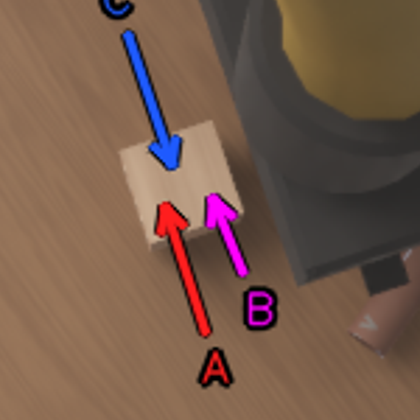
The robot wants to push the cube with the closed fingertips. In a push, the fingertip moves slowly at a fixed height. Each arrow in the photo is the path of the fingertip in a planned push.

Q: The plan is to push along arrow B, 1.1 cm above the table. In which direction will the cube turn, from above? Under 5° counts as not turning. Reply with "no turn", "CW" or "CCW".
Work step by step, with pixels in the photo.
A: The push goes from (242, 272) to (213, 199).
In the photo, it goes mostly up.
The center of mass is at (180, 187).
The push's line passes right of the center of mass.
Pushing up, right of the center of mass, turns it counterclockwise.
Answer: CCW
